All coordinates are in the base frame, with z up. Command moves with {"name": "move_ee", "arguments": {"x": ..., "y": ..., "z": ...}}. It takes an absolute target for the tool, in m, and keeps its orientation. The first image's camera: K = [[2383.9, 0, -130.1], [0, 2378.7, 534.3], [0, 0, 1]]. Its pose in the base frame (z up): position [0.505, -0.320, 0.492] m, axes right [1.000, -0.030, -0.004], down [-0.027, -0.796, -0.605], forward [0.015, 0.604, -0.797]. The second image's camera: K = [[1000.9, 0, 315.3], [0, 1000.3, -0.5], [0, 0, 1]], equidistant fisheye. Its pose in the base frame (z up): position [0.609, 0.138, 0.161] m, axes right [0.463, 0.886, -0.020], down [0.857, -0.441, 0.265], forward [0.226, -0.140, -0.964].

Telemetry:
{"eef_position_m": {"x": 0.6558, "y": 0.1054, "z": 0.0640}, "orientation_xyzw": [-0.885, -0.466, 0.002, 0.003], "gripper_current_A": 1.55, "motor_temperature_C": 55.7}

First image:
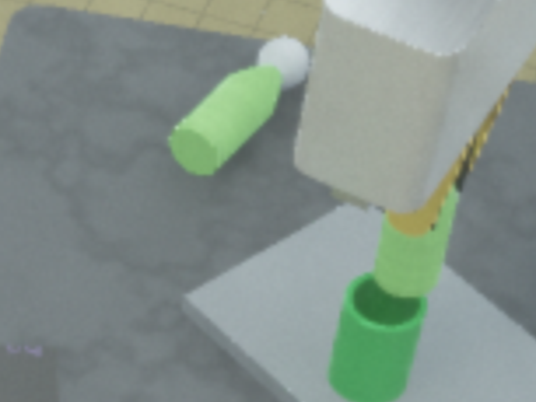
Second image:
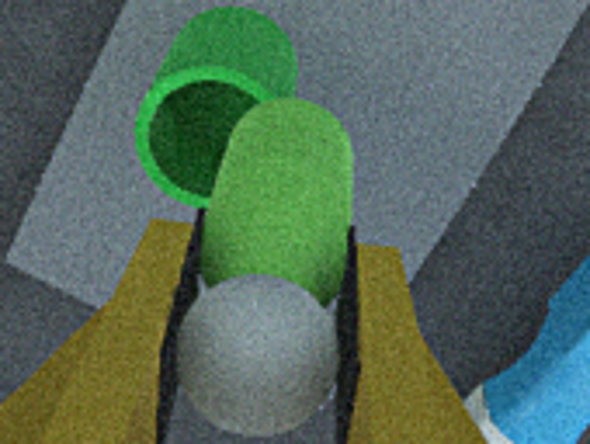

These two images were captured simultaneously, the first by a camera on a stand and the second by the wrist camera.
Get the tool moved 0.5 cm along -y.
{"name": "move_ee", "arguments": {"x": 0.6558, "y": 0.1004, "z": 0.0640}}
